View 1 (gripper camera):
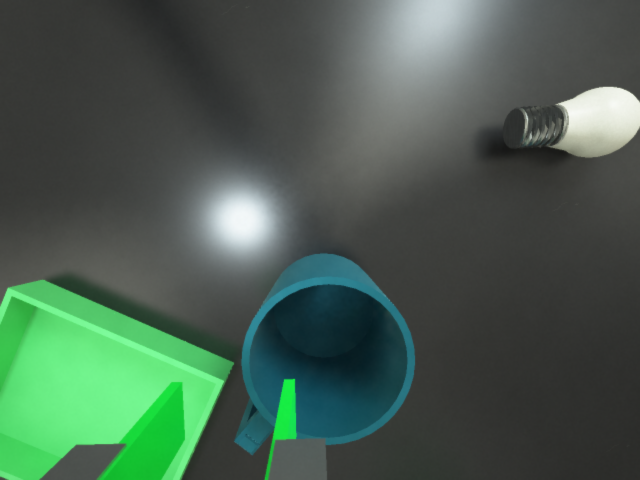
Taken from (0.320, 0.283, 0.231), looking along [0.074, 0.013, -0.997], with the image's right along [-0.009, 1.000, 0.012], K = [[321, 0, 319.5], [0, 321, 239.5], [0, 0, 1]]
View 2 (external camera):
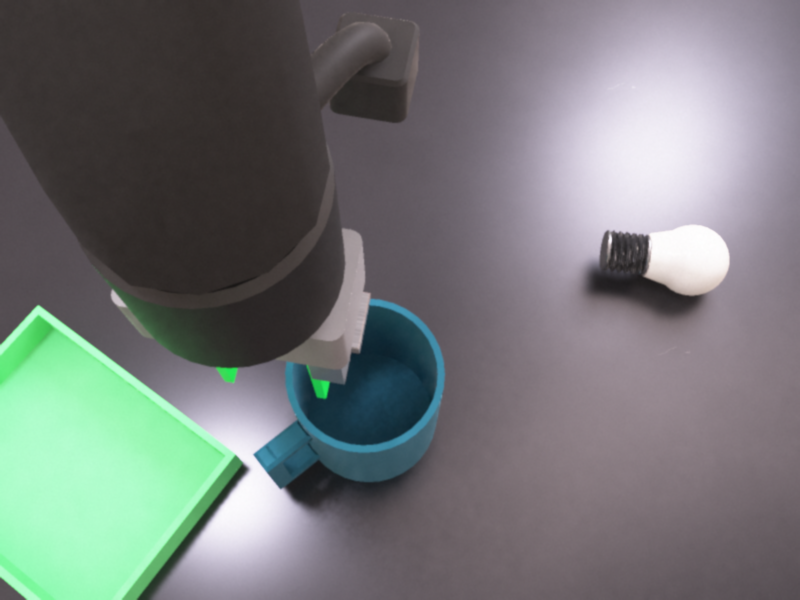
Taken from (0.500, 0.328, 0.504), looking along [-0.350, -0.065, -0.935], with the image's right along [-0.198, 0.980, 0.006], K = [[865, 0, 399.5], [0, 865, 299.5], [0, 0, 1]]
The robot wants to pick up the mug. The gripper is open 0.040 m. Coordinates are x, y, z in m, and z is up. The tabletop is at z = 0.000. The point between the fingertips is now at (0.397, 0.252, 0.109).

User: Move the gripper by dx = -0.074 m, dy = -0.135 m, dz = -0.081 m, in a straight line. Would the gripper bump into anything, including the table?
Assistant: No.

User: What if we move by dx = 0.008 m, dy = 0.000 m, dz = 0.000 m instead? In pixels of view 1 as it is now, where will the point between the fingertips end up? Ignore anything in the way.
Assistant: (234, 429)

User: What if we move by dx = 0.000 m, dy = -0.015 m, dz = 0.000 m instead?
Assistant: (197, 409)

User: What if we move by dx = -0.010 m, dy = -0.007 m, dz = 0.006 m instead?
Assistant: (212, 393)

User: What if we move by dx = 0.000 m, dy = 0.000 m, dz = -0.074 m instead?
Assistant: (264, 338)

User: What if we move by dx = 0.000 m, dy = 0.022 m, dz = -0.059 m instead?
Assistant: (298, 348)

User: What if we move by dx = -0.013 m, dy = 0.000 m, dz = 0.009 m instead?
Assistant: (228, 389)

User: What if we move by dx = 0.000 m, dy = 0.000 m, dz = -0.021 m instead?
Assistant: (245, 382)
